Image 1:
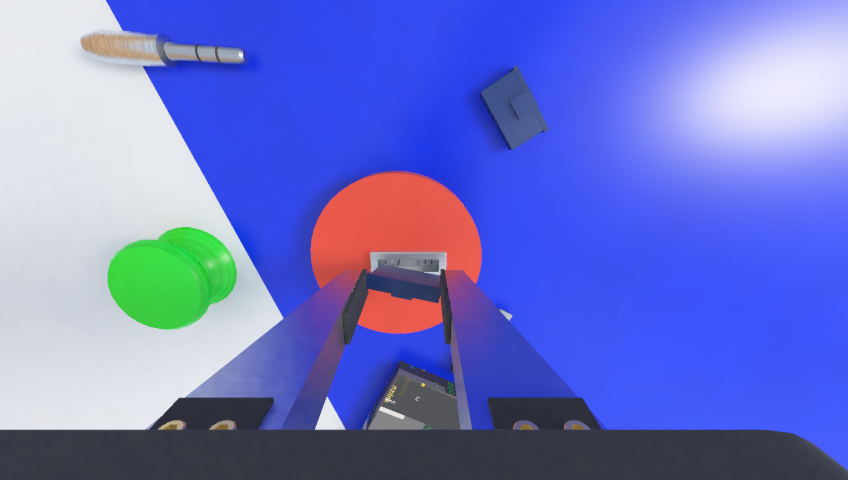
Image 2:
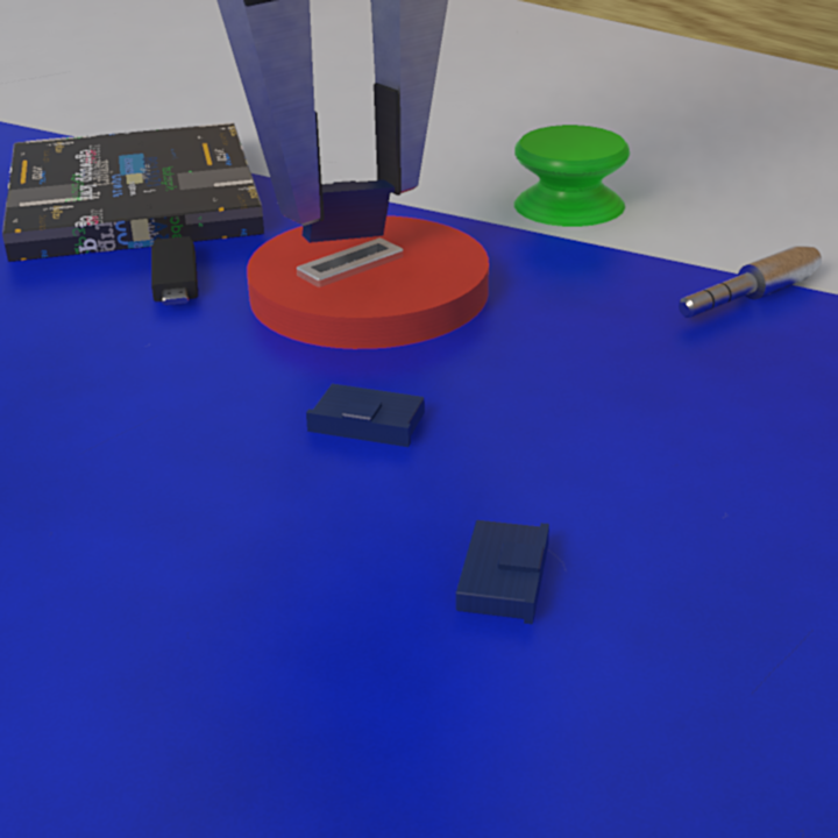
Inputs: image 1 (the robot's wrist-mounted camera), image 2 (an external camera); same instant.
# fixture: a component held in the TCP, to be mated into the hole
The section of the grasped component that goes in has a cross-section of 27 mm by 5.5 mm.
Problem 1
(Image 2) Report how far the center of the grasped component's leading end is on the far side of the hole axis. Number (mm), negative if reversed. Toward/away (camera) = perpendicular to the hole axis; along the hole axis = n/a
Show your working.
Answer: Image 2: leading end at x=343, y=236, hole at x=350, y=257
Image 1: leading end at x=410, y=275, hole at x=408, y=265
Let g be the gap along the axis, d the offset away from image 2's camera, and s the offset to the right in image 2
s ≈ -2.0 mm
In image 2 it looks 6.8 mm out along the axis: 0.91 g + 0.41 d = 6.8
In image 1 it looks 4.0 mm out along the axis: 0.38 g + 0.82 d - 0.44 s = 4.0
Solving: g = 7.3 mm, d = 0.4 mm
Answer: 0.4

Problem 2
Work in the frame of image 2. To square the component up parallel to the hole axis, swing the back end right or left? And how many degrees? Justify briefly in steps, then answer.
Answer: Leading end at x=343, y=236
10 mm back along its center line: x=347, y=207
If it were straight, that would be at x=341, y=206
The difference has a component of 6.0 px right
At about 3.22 px/mm, that's 6.0 / 3.22 = 1.9 mm
Its back end leans asin(1.9 / 10) = 11° that way, so its leading end points left
Answer: left, 11°

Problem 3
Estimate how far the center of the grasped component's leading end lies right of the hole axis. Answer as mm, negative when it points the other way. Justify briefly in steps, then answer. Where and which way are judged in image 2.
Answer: Leading end at x=343, y=236, hole at x=350, y=257
Gap along the axis ≈ 7.2 mm
Pushed straight in, it lands at x=344, y=257
Its miss has a component of 6.2 px left
Scale that way ≈ 3.15 px/mm
Offset = 6.2 / 3.15 = 2.0 mm
Answer: -2.0

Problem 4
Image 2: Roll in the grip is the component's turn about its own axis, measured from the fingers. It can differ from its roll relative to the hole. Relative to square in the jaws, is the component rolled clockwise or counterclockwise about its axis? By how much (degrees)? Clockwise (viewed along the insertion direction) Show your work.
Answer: Across its leading end, its midline runs from x=304, y=239 to x=380, y=232
Square in the fingers, that would run from x=308, y=242 to x=376, y=229
So it's rolled about 9° clockwise
Answer: clockwise, 9°

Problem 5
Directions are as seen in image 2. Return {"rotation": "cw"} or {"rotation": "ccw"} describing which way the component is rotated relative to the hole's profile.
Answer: {"rotation": "cw"}
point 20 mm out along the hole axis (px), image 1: x=405, y=285
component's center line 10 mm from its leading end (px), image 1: x=406, y=282
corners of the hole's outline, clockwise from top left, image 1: x=377, y=259, x=439, y=259, x=438, y=272, x=377, y=272
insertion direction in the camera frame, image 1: [0.00, -0.30, 0.95]
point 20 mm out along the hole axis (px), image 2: x=347, y=198
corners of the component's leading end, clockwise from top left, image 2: x=300, y=235, x=375, y=229, x=384, y=236, x=308, y=243
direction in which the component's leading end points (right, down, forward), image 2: [-0.17, 0.83, 0.53]
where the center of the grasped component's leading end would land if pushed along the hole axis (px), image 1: x=411, y=269

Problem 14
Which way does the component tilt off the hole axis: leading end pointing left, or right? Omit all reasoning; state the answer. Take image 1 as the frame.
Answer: right
